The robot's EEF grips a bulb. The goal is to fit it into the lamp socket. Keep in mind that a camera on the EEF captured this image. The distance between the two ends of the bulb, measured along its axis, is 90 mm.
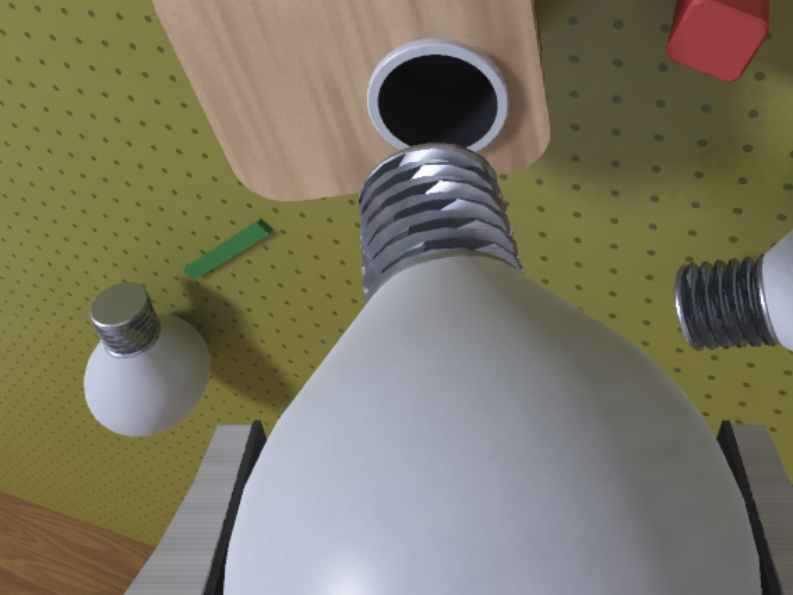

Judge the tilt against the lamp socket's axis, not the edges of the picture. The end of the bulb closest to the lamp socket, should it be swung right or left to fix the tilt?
It should be swung right.

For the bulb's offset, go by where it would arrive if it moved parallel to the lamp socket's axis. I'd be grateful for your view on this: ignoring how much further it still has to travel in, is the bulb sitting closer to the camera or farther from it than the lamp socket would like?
closer

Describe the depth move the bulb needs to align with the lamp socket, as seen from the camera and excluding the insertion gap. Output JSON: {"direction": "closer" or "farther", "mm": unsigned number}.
{"direction": "farther", "mm": 3}

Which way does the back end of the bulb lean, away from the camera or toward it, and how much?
Away from the camera, 2 degrees.
